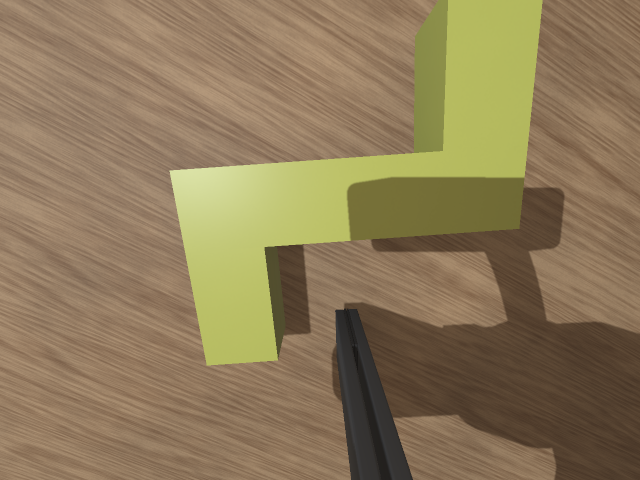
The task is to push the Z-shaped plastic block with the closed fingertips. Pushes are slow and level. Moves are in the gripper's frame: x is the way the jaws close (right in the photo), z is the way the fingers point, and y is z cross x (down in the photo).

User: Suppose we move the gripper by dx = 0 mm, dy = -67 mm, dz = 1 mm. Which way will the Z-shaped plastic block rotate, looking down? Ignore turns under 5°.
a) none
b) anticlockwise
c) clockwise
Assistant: a
